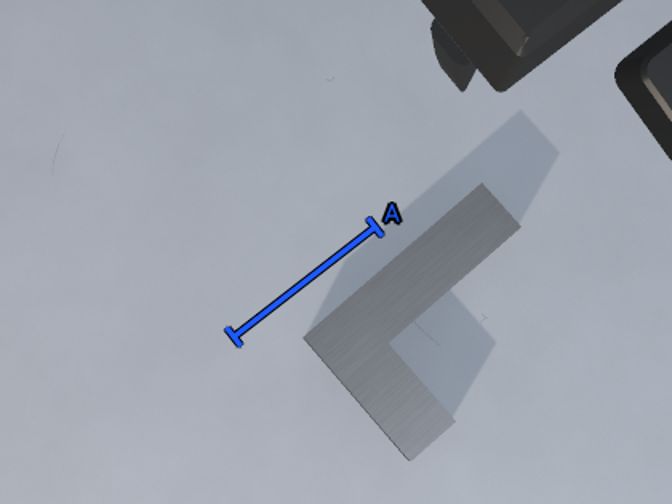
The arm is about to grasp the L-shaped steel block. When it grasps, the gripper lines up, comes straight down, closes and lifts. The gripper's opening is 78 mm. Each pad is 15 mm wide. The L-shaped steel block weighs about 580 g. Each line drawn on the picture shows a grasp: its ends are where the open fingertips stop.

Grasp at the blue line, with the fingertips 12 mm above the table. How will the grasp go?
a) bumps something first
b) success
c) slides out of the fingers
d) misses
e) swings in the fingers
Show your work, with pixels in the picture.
Open fingertips: (233, 336) and (375, 227)
Way in: clear.
Between the pads: nothing. They close 9 mm to the side of it.
Answer: d
